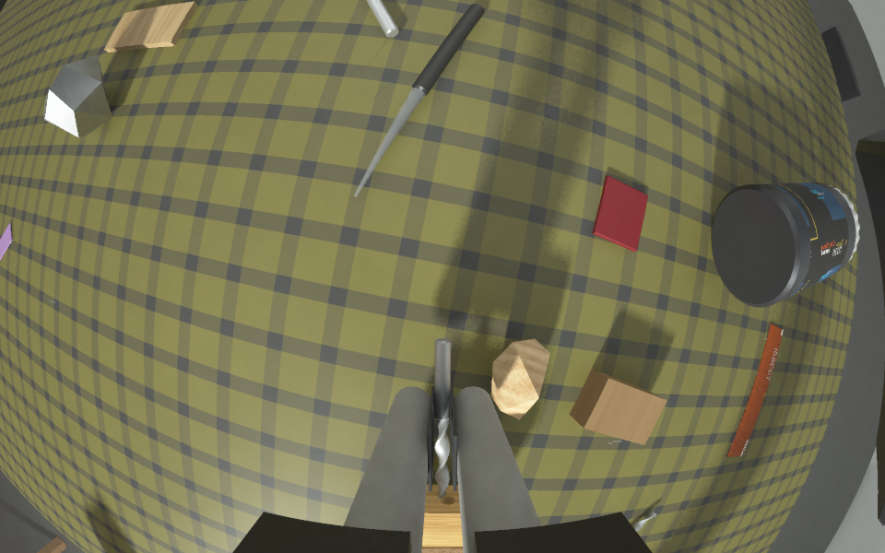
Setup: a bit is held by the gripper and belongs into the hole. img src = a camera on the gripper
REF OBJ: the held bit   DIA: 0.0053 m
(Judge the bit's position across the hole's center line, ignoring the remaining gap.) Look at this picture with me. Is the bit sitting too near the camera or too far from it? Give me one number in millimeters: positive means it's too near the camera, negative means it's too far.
-3 mm
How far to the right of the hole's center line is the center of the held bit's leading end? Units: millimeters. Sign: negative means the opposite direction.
-2
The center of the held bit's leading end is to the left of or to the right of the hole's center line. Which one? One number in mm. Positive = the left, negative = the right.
2
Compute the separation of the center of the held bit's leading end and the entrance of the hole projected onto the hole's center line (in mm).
0
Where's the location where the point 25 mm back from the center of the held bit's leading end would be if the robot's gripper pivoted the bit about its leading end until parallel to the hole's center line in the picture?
(447, 439)
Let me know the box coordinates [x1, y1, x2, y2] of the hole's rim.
[440, 496, 455, 504]
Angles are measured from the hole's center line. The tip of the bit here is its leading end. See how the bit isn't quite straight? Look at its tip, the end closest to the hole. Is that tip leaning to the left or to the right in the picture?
Right
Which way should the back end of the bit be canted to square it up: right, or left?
It should be canted right.
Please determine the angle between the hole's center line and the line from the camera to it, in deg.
53
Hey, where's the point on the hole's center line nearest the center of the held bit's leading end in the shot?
(447, 499)
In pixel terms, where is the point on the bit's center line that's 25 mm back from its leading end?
(442, 440)
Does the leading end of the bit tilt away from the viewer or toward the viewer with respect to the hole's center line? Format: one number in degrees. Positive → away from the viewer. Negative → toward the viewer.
2
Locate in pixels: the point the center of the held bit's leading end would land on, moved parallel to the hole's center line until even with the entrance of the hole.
(442, 495)
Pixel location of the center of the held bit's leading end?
(442, 494)
